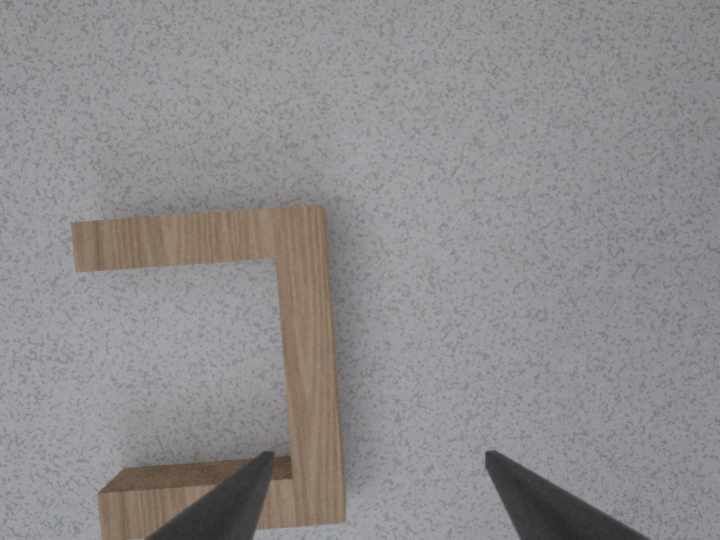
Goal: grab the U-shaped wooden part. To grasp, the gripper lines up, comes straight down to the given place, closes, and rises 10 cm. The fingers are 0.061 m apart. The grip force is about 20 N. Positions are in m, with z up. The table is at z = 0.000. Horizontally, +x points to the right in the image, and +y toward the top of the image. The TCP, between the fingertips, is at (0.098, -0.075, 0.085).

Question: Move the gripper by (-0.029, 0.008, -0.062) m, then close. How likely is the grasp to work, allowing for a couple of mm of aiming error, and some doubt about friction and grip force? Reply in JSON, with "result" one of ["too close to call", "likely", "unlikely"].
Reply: {"result": "too close to call"}
